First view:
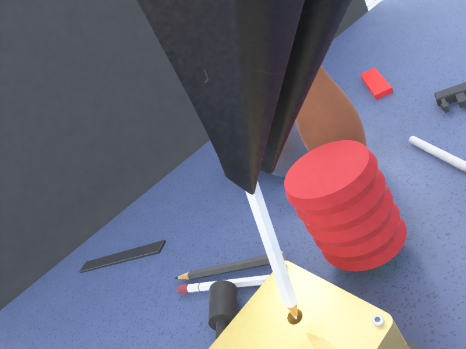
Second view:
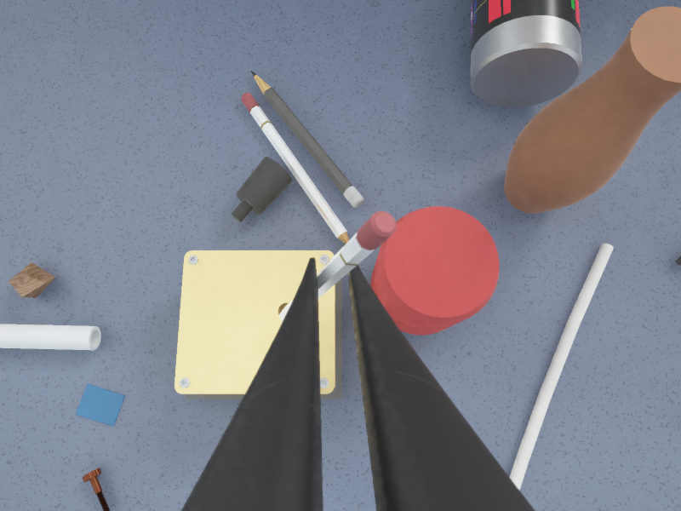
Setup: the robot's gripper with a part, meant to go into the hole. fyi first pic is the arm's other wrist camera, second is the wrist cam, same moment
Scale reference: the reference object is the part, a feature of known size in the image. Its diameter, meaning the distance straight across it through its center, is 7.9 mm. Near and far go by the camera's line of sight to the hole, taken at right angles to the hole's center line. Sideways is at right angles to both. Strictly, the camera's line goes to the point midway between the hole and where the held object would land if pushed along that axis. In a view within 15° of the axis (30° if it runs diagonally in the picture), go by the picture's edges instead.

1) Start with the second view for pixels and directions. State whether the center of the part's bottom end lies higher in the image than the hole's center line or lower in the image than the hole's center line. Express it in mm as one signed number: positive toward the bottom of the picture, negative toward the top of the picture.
+5.4

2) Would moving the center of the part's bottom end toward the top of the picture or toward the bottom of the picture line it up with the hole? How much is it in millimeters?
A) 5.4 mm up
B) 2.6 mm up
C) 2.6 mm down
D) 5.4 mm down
A

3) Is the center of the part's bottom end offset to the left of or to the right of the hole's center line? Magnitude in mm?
Left, 1.4 mm

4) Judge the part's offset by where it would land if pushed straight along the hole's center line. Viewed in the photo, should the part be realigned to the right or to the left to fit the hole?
Right

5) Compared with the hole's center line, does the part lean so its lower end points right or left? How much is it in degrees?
Left, 19°

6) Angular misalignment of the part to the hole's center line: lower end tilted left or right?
Left

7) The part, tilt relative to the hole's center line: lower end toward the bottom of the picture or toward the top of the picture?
Down

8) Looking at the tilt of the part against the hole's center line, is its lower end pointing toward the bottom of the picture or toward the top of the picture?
Down
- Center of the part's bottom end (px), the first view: (296, 318)
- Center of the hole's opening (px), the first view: (294, 316)
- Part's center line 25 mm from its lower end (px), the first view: (282, 276)
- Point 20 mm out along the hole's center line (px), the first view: (277, 294)
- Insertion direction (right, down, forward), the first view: [0.52, 0.74, 0.42]
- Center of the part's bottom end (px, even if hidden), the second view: (282, 320)
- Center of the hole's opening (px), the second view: (286, 311)
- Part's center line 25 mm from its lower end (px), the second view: (294, 309)
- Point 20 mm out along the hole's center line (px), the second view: (281, 305)
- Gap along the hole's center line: 4.8 mm
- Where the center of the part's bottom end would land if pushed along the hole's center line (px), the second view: (283, 321)
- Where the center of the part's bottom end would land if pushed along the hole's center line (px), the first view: (300, 323)
